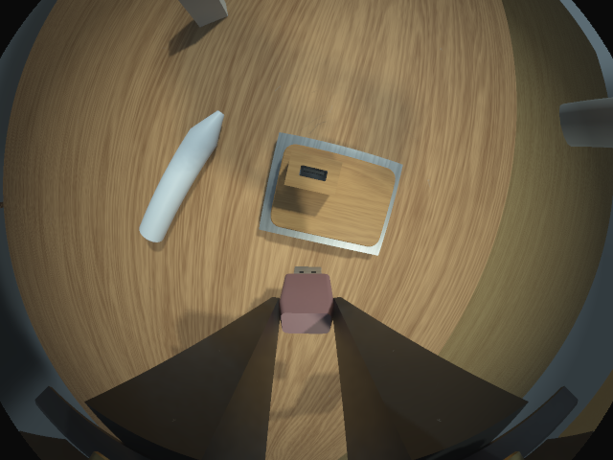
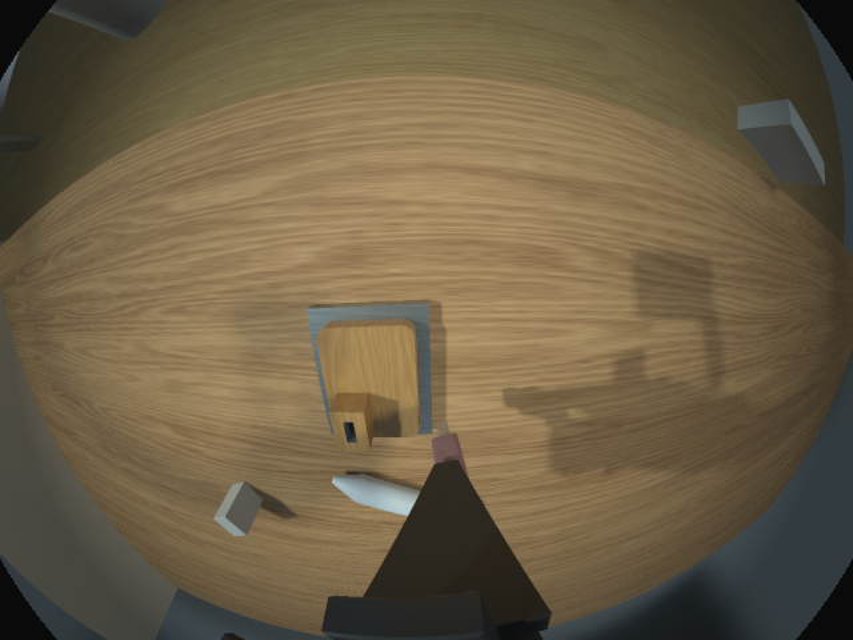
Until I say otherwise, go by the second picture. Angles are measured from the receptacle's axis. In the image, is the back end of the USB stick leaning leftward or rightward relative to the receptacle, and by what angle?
Rightward, 3.0°
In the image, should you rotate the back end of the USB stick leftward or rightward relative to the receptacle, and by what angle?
Leftward, 3.0°
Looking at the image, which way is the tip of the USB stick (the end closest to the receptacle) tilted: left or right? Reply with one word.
left
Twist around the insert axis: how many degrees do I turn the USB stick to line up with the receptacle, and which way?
12.8°, clockwise
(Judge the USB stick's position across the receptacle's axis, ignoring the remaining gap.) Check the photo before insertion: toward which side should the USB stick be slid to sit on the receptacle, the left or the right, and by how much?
The left, 41.3 mm
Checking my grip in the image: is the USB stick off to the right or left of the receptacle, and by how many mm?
Right, 41.3 mm
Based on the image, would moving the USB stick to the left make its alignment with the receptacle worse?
No
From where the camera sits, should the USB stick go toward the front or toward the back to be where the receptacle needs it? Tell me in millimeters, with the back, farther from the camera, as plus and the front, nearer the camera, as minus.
+14.0 mm
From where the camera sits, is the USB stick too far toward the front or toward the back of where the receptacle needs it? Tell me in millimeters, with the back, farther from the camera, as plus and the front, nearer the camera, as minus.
-14.0 mm
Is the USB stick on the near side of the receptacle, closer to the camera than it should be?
Yes
